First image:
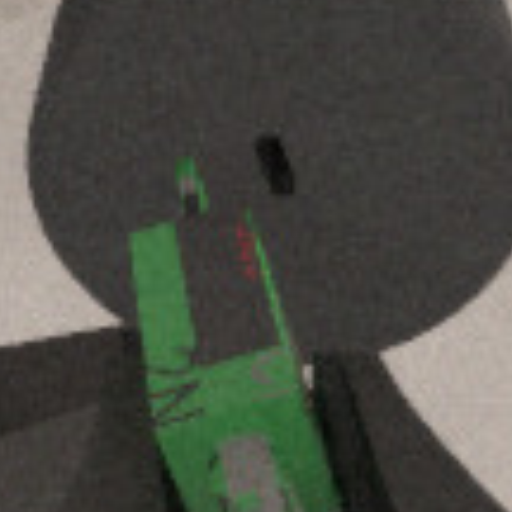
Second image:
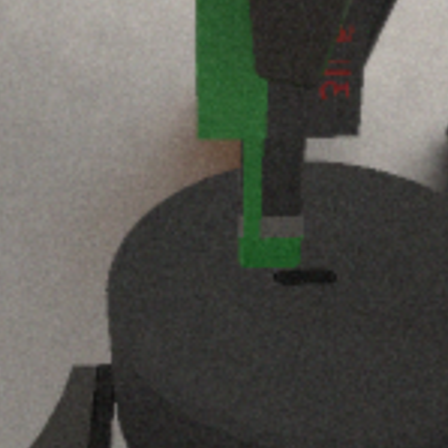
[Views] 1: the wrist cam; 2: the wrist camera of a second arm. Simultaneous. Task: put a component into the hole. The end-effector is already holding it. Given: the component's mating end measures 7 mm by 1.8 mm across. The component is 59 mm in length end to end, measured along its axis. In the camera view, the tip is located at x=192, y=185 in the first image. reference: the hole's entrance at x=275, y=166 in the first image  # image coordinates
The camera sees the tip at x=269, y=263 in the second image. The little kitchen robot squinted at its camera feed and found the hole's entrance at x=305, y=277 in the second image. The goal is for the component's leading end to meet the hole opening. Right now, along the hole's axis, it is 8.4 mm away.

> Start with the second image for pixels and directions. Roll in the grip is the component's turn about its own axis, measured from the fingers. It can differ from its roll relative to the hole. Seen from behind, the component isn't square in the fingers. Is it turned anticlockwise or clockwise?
anticlockwise
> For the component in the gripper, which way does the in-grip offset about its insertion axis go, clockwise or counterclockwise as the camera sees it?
counterclockwise
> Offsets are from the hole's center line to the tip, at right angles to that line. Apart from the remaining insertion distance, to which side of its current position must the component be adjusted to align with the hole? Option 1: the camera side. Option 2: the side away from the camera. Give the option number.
2
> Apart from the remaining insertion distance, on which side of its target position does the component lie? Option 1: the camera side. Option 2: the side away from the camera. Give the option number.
1
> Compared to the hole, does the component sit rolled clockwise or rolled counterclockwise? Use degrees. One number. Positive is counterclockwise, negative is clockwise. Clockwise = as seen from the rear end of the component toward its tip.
-1
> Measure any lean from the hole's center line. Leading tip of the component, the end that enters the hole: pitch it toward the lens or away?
Away
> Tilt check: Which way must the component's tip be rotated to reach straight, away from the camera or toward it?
The tip must be rotated 8° away from the camera.
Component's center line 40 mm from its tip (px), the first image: x=248, y=454
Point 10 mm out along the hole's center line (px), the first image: x=276, y=221
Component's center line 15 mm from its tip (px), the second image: x=273, y=143
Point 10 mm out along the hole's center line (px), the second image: x=310, y=213
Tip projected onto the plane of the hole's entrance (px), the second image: x=266, y=316
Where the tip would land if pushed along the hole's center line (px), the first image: x=195, y=140
